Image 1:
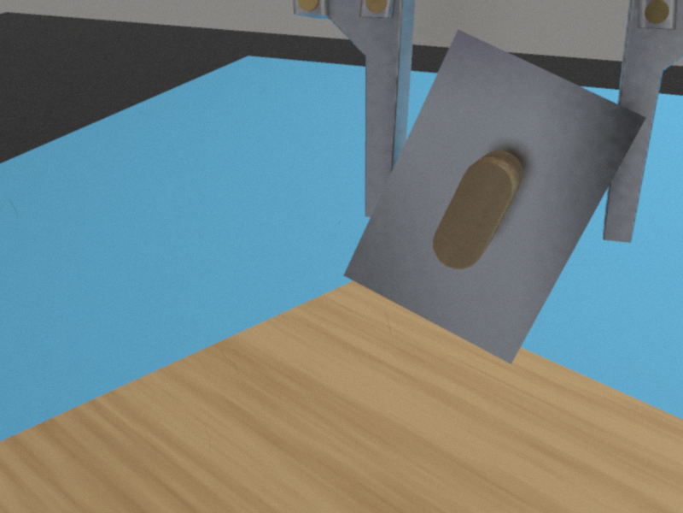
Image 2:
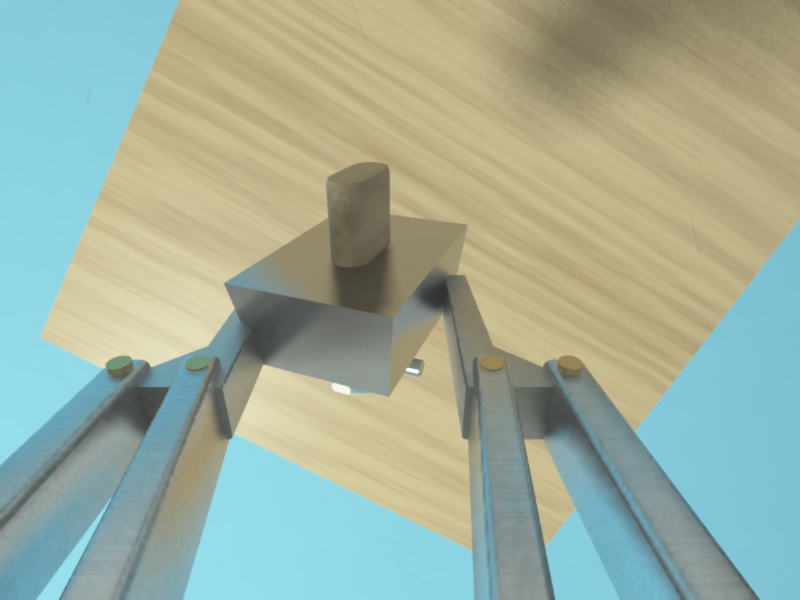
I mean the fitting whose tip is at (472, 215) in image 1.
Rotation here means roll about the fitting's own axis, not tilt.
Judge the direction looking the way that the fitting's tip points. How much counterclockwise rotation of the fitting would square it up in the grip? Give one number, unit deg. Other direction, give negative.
-22
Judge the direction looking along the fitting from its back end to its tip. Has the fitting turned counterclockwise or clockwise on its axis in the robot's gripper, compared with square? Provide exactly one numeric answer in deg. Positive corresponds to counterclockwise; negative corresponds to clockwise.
+22
